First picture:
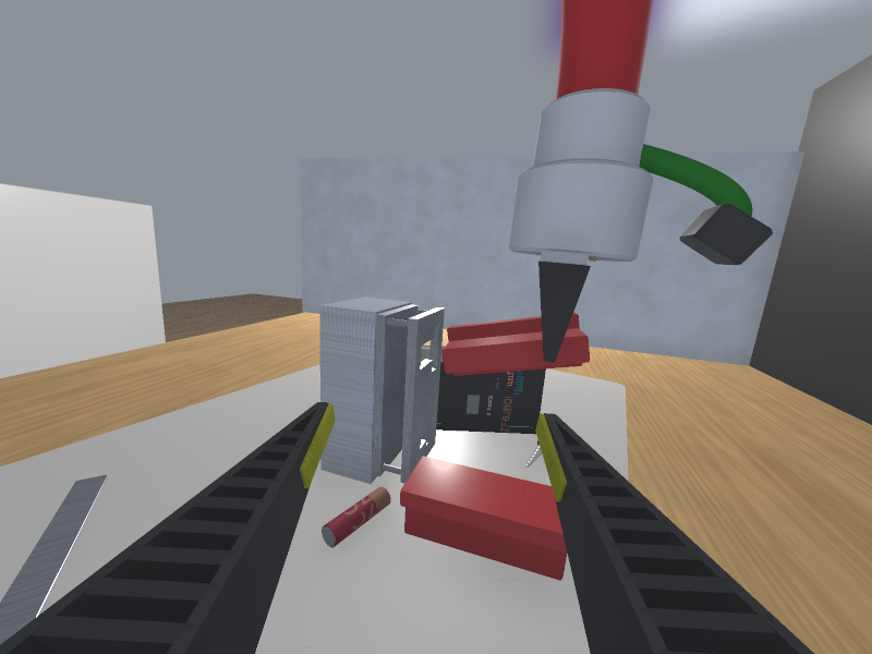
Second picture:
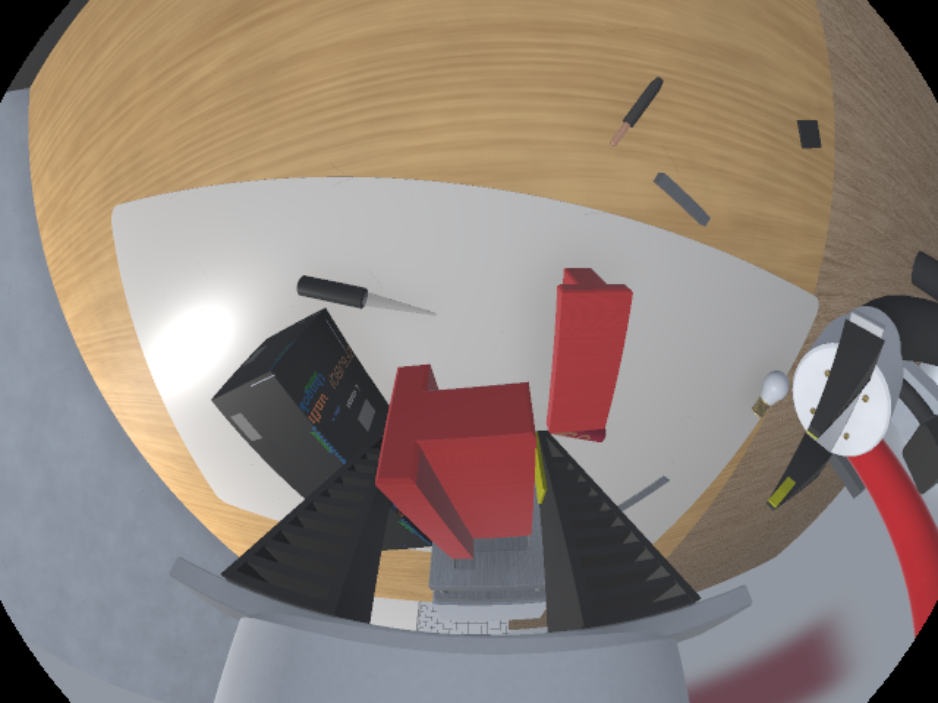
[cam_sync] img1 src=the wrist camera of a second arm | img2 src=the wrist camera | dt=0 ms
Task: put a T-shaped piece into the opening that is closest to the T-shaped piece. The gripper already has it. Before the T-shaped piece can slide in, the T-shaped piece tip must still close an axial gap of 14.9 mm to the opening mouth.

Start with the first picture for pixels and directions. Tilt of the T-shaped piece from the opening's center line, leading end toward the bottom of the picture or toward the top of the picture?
down
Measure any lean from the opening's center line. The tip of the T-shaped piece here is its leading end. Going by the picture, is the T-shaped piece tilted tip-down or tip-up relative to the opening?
tip-down
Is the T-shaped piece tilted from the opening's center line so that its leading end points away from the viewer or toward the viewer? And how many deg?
2° toward
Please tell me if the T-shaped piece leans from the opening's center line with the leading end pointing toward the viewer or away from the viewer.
toward
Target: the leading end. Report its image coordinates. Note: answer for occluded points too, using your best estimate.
(447, 355)
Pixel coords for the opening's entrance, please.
(430, 351)
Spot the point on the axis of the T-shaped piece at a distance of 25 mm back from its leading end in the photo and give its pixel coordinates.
(478, 352)
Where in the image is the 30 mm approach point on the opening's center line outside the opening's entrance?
(465, 357)
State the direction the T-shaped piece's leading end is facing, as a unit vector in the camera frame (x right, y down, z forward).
[-0.97, 0.11, 0.23]
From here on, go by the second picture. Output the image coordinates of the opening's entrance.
(492, 535)
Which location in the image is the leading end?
(491, 521)
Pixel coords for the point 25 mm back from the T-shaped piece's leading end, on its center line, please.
(486, 507)
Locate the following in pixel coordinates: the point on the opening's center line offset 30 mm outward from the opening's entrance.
(493, 508)
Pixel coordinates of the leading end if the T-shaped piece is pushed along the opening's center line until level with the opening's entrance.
(491, 534)
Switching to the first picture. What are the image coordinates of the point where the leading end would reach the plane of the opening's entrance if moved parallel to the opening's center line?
(430, 352)
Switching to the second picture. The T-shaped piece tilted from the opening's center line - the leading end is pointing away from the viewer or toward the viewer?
away
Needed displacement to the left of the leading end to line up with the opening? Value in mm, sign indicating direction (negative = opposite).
-0.8
